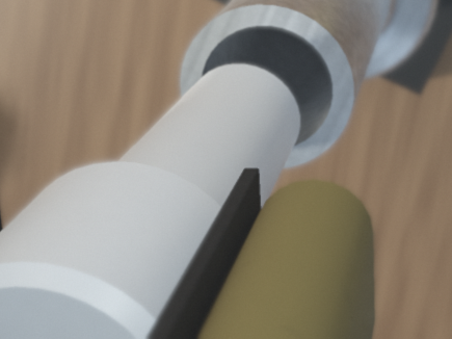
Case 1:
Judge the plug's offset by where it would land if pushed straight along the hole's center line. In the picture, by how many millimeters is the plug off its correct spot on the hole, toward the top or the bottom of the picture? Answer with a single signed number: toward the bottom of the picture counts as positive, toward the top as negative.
+1.7 mm

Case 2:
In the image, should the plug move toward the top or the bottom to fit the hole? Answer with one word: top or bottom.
top

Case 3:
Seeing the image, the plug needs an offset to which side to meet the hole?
The right

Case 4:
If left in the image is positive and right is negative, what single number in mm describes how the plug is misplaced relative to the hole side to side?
+1.7 mm

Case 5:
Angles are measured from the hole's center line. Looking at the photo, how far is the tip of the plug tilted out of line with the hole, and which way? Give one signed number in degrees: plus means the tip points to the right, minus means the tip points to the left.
4°

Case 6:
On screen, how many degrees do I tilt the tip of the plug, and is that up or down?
4°, down
